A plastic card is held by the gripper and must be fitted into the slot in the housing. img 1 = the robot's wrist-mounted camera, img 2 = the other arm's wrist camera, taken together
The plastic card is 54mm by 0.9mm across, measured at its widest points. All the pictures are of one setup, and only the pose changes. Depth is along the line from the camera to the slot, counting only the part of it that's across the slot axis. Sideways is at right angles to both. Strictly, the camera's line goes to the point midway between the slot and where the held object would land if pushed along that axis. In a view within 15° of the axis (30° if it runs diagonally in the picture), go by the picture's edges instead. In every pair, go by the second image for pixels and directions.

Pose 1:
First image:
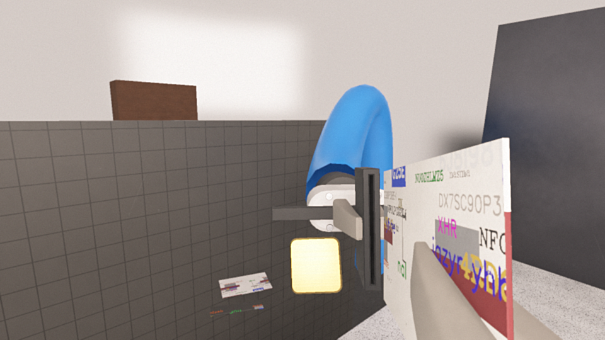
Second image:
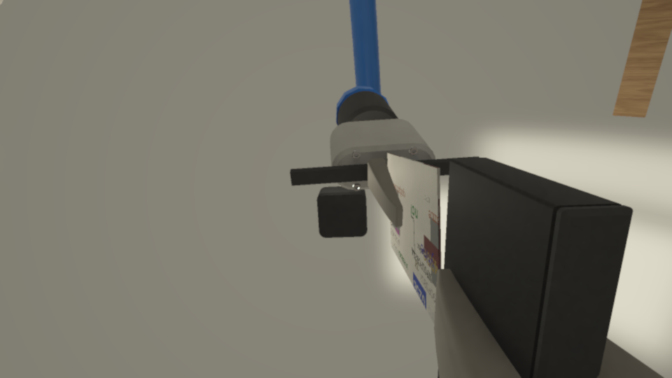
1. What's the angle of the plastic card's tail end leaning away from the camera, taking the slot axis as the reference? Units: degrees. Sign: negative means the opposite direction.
4.4

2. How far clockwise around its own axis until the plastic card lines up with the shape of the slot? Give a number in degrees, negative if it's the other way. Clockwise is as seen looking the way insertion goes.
-1.9

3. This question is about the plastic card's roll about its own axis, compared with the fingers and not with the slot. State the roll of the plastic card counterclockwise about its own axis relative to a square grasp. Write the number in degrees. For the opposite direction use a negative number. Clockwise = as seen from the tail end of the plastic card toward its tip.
0.0

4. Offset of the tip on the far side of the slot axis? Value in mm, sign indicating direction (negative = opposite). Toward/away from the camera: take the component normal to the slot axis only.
3.6

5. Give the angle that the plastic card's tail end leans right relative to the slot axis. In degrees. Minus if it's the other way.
-3.0

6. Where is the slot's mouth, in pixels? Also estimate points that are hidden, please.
(459, 280)

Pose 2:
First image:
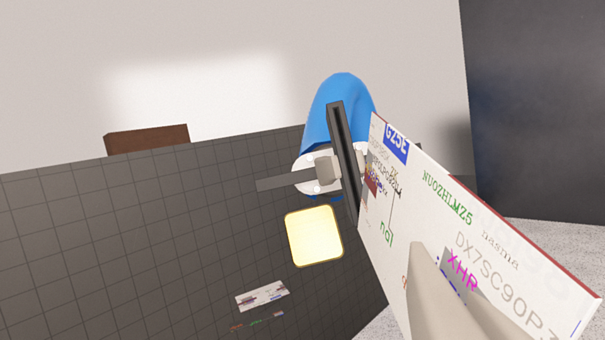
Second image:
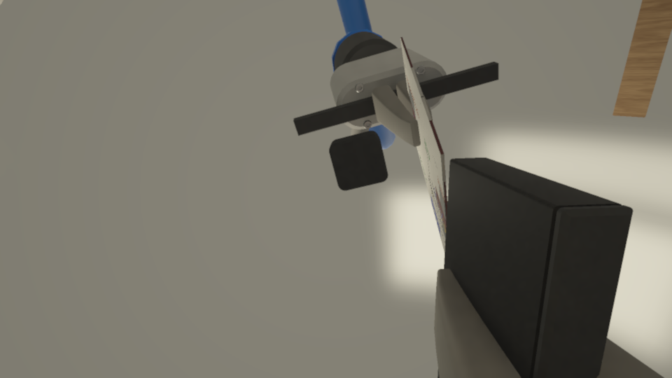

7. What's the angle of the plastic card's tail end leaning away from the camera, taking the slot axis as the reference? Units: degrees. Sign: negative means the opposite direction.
-20.3

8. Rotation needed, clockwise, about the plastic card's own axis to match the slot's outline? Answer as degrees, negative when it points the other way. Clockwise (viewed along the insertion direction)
-13.6

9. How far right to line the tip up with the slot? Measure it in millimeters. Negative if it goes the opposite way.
-7.4

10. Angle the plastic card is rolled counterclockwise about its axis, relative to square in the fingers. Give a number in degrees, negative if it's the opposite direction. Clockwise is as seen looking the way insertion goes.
-2.0

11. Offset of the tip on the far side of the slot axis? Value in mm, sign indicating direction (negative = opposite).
-3.0

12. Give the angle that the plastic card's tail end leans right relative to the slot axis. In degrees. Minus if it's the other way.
20.2

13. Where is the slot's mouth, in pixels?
(459, 280)

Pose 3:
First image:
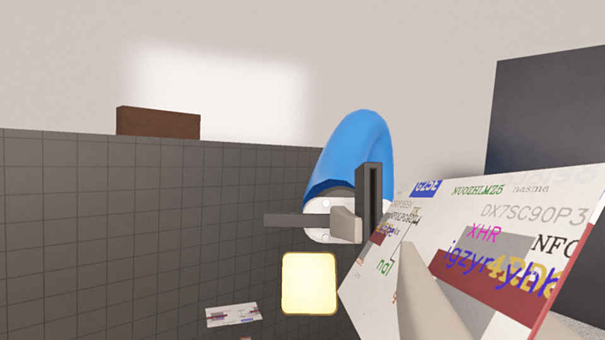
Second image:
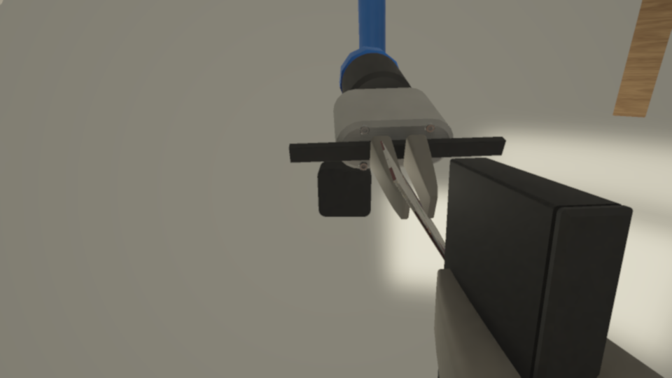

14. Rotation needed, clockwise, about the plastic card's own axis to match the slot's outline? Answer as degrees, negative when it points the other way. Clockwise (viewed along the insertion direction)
-32.0

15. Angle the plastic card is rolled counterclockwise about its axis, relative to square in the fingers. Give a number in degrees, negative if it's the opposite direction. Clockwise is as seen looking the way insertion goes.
-31.9

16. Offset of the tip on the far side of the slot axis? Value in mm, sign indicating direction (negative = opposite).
-2.5

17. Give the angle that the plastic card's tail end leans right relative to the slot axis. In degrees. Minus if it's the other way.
5.2

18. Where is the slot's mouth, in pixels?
(459, 280)

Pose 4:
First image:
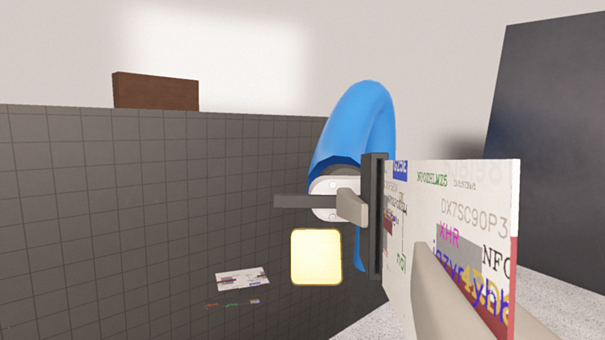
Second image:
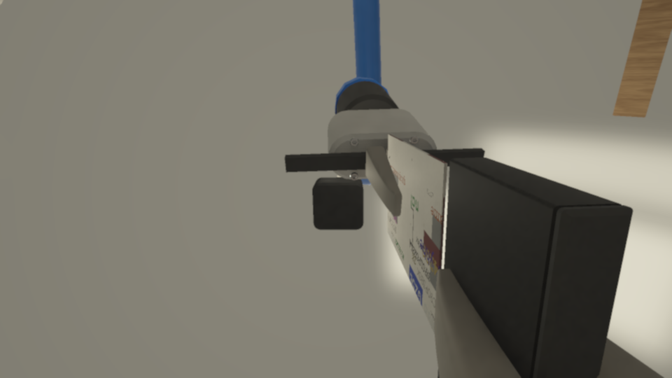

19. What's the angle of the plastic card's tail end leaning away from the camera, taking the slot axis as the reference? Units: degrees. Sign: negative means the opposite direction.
0.0

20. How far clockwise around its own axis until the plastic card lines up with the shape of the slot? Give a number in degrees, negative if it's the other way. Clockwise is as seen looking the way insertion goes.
0.0

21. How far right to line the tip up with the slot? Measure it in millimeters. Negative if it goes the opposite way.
0.0

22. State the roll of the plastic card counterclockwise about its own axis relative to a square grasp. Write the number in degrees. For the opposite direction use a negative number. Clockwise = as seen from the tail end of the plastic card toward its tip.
0.0

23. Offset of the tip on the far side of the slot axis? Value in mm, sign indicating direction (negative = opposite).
0.0

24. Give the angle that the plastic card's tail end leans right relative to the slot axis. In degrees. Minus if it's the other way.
0.0

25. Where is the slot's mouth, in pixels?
(459, 280)
